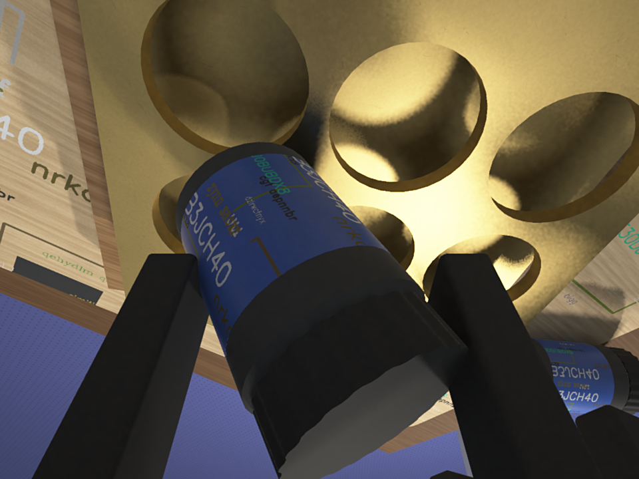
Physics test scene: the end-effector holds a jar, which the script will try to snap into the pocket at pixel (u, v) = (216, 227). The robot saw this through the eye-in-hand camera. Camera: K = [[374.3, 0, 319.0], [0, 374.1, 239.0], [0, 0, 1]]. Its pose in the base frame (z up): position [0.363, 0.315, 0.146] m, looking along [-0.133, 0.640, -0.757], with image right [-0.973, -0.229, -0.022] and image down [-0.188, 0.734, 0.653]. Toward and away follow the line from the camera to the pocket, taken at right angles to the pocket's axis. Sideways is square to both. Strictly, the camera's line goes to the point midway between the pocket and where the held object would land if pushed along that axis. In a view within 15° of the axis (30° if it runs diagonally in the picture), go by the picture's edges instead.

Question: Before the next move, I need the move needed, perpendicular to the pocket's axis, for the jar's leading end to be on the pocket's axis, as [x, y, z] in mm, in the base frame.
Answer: [10.9, 21.5, 0.0]
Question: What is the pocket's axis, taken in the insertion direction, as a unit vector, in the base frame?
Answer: [0.00, 0.00, -1.00]
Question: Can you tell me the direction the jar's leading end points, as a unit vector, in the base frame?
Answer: [0.49, 0.06, -0.87]
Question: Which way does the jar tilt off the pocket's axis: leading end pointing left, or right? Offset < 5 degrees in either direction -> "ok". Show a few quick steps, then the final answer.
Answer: Leading end at (248, 205)
50 mm back along its center line: (332, 339)
If it were straight, that would be at (205, 357)
The difference has a component of 115.9 px right
At about 4.92 px/mm, that's 115.9 / 4.92 = 23.6 mm
Its back end leans asin(23.6 / 50) = 28° that way, so its leading end points left
Answer: Left
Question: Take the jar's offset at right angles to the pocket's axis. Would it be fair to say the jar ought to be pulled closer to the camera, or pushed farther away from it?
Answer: pushed
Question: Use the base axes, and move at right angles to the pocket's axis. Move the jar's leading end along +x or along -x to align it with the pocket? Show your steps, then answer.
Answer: Move right ≈ -7.2 mm, along [-0.99, 0.16, 0.00]
Move farther from the camera ≈ 23.0 mm, along [0.16, 0.99, 0.00]
x: -7.2 × -0.99 + 23.0 × 0.16 = 10.8 mm
Answer: +x
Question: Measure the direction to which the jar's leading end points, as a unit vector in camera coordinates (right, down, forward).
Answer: [-0.47, -0.62, 0.63]
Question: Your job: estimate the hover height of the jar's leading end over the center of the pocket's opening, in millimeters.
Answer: 11.8
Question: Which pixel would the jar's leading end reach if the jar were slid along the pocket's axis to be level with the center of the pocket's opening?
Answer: (254, 183)
